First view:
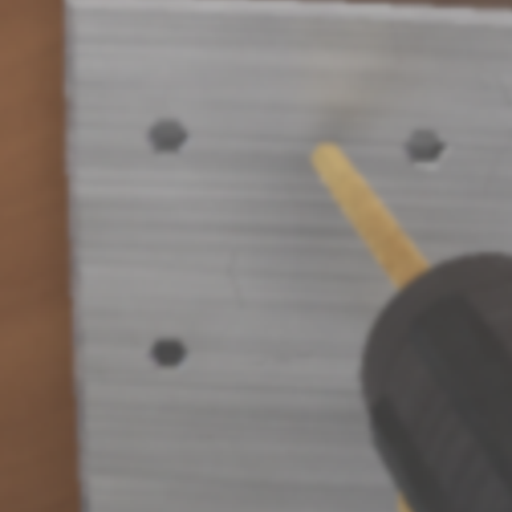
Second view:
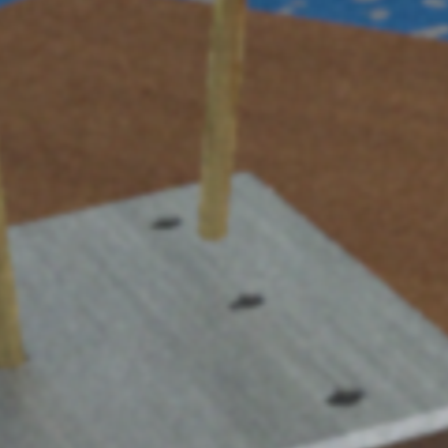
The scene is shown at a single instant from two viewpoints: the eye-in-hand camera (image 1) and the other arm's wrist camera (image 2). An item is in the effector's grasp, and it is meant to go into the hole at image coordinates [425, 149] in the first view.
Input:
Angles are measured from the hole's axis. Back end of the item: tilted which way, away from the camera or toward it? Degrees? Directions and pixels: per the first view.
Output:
Toward the camera, 5°
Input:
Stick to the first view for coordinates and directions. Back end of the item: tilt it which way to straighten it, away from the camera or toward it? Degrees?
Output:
Away from the camera, 5°
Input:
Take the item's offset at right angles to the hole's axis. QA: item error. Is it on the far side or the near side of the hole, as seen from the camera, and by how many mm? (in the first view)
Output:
Near side, 1.0 mm
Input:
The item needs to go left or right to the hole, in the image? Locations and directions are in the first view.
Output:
Right
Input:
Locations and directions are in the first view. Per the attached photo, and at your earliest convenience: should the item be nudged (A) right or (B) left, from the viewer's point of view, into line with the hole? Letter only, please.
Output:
A
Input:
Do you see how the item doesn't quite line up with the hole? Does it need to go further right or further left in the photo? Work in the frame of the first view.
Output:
It needs to go further right.
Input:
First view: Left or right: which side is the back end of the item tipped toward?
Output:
Right
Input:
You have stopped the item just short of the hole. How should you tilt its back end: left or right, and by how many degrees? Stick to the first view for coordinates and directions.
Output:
Left, 15°
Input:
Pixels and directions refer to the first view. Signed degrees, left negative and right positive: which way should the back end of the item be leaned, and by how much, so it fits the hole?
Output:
-15°
